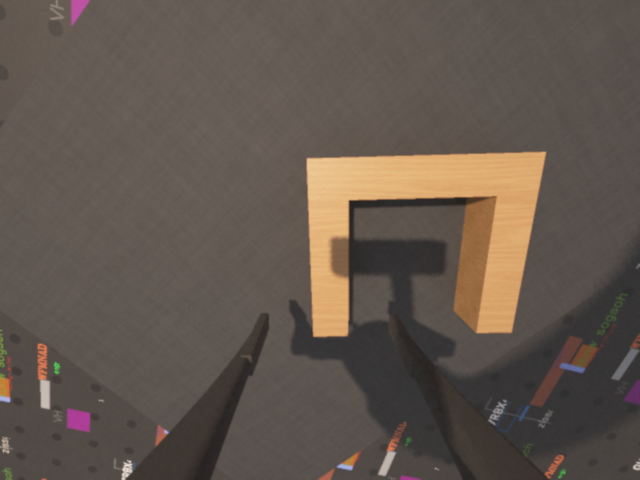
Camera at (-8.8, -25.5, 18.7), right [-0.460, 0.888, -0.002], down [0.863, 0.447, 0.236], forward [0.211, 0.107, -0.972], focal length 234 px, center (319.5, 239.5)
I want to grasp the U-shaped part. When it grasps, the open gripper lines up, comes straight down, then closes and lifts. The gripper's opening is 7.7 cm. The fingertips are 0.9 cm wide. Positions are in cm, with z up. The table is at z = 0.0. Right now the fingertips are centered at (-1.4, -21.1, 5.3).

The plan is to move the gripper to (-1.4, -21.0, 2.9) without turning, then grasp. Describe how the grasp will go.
It's held firmly, and lifts cleanly.
